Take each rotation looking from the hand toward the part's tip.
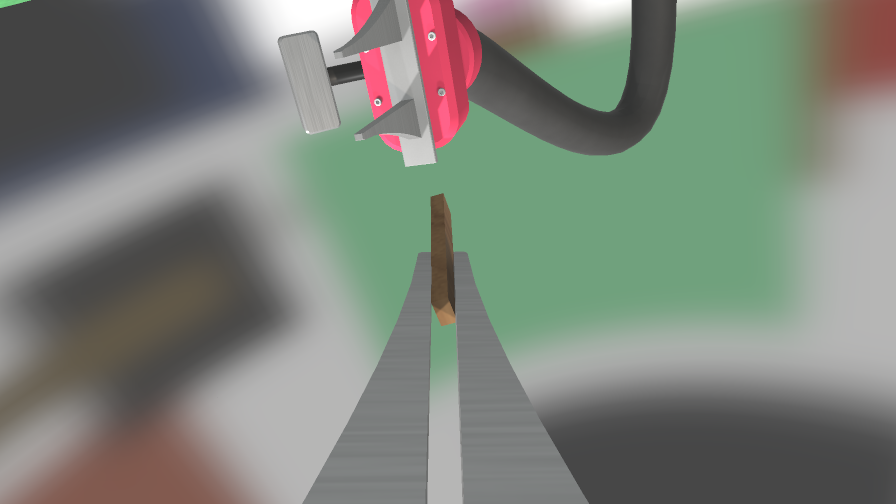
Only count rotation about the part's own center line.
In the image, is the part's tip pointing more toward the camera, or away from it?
Away
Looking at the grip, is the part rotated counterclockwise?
Yes
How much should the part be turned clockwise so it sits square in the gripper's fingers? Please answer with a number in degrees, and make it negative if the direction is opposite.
17.4
